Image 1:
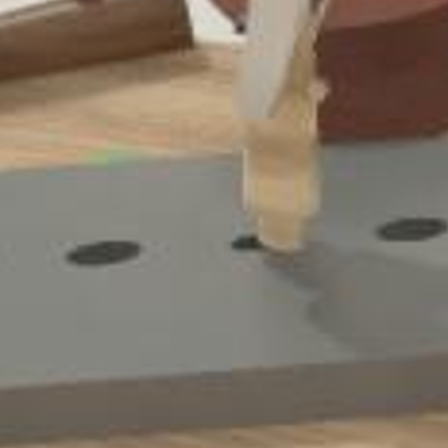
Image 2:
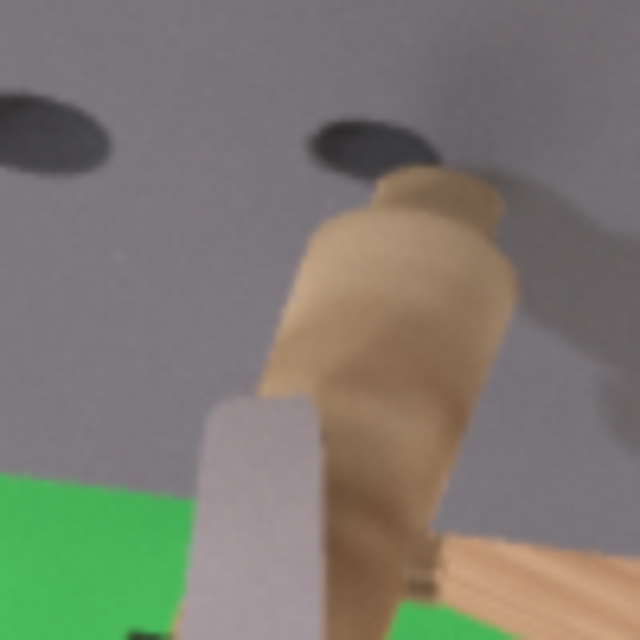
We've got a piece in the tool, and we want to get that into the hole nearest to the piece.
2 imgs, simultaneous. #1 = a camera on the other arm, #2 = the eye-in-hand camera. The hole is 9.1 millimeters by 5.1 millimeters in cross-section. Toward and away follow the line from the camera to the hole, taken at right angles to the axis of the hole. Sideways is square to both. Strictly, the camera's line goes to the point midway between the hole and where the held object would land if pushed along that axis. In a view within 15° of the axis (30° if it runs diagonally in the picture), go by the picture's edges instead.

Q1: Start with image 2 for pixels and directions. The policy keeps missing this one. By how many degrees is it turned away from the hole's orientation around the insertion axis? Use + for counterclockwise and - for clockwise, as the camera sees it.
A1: -11°

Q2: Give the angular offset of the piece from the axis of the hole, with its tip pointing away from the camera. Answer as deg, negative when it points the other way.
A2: 6

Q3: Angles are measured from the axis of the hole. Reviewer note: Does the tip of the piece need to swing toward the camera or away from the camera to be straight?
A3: The tip needs to swing 6° toward the camera.

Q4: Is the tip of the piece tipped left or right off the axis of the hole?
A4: Left

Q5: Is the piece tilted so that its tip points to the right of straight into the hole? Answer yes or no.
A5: no
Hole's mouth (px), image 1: [258, 241]
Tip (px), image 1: [282, 243]
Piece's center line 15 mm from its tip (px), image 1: [281, 166]
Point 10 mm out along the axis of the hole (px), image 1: [248, 191]
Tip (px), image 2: [441, 192]
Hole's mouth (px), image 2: [373, 155]
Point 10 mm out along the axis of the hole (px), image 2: [311, 259]
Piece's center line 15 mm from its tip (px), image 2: [381, 354]
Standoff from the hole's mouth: 0.7 mm
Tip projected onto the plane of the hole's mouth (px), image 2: [445, 186]
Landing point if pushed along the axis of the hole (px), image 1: [283, 246]
